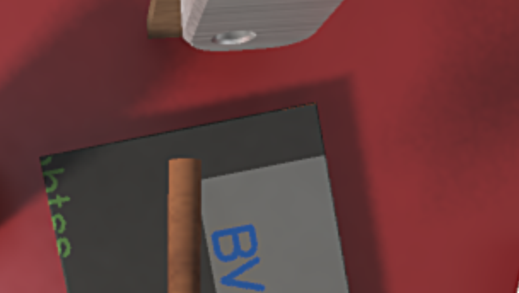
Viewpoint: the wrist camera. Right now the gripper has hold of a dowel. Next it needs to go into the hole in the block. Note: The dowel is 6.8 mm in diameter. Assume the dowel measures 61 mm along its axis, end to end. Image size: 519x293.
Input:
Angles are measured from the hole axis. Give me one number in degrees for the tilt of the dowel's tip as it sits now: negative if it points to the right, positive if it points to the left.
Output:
-4°
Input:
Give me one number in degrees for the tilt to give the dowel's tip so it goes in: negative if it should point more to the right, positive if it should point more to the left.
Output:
+4°
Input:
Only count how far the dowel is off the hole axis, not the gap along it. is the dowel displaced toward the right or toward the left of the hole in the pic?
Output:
toward the left
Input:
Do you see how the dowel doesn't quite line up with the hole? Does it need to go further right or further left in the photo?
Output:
It needs to go further right.
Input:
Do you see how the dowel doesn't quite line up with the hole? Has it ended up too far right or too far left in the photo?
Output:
It's ended up too far left.
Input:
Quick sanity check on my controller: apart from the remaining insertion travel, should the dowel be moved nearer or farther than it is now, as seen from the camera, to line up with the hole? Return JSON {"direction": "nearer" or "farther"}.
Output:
{"direction": "farther"}
